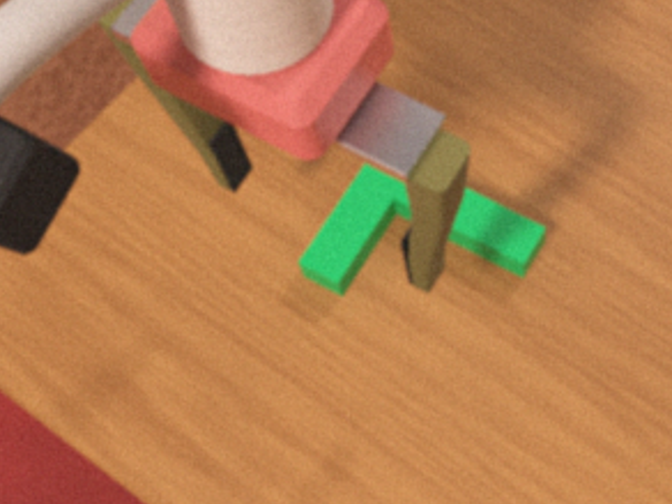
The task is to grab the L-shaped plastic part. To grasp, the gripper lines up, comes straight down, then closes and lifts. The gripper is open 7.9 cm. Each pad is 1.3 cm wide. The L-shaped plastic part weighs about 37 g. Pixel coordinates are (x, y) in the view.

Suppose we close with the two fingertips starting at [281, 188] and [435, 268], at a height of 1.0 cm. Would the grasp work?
Yes
